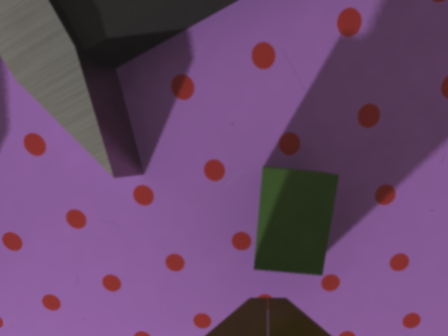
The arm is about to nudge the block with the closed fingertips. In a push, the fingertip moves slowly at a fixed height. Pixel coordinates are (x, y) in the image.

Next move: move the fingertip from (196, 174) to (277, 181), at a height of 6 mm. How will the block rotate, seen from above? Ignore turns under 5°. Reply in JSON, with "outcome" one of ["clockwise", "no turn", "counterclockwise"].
{"outcome": "clockwise"}
